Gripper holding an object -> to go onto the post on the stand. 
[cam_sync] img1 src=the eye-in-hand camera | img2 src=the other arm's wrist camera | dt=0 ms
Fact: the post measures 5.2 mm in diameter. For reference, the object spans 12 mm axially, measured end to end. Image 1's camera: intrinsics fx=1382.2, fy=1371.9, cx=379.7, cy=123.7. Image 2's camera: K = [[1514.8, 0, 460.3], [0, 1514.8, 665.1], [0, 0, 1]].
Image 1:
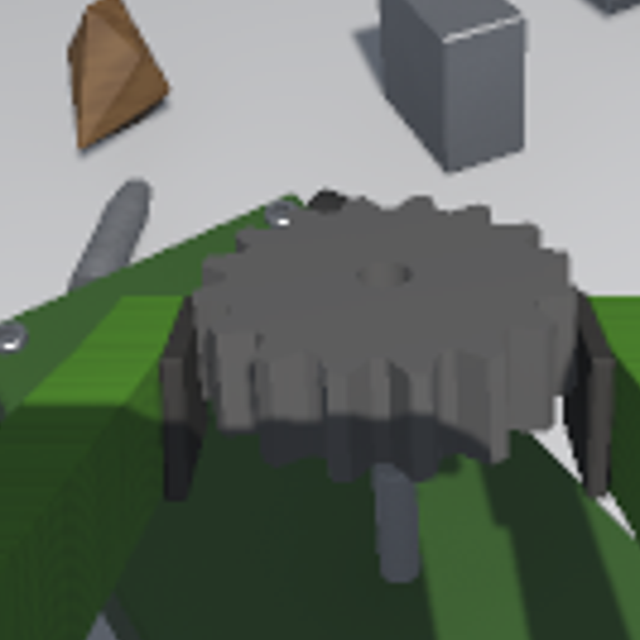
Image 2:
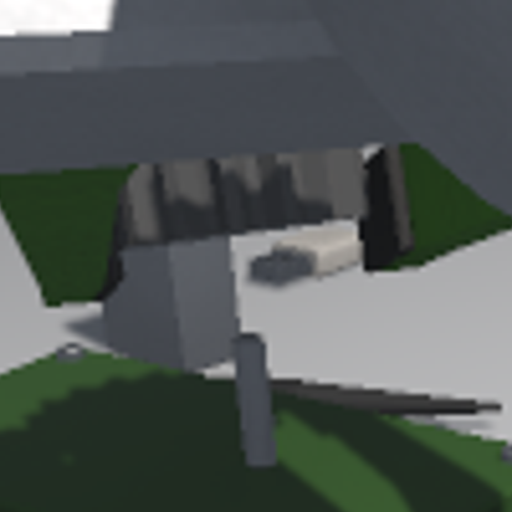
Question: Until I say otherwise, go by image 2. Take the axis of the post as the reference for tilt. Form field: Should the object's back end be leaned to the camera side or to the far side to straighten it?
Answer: The back end should be leaned 15° to the camera side.

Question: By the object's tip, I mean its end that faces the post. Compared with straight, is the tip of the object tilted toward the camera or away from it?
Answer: The tip is tilted 15° toward the camera.

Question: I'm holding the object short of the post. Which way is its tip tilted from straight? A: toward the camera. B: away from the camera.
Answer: A

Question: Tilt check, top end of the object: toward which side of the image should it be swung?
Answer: Right

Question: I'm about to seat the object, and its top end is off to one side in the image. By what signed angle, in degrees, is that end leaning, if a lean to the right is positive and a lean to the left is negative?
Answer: -3°
